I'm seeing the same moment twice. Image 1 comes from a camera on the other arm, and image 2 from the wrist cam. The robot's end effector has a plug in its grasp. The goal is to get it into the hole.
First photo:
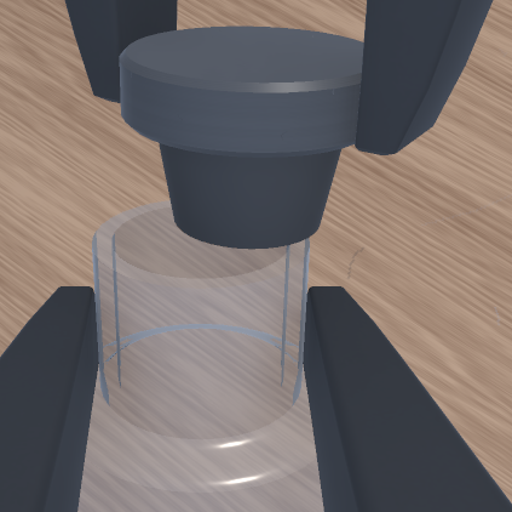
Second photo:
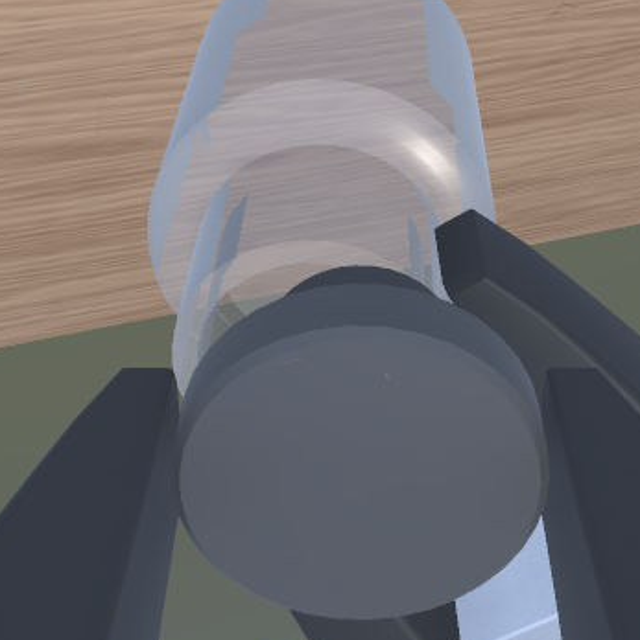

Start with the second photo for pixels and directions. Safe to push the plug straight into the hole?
No. Move the plug 0.006 m left and 0.005 m away from the camera. Then guide it straight in.
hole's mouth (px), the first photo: (200, 238)
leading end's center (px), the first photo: (246, 217)
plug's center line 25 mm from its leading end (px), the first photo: (253, 60)
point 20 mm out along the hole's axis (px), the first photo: (200, 116)
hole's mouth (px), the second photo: (313, 363)
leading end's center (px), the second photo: (360, 349)
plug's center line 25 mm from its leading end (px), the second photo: (360, 482)
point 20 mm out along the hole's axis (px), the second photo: (305, 464)
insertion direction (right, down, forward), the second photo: [0.01, -0.57, 0.82]
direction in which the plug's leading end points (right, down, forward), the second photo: [-0.01, -0.56, 0.83]
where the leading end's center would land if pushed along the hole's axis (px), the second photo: (360, 334)
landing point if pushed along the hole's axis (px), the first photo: (246, 237)
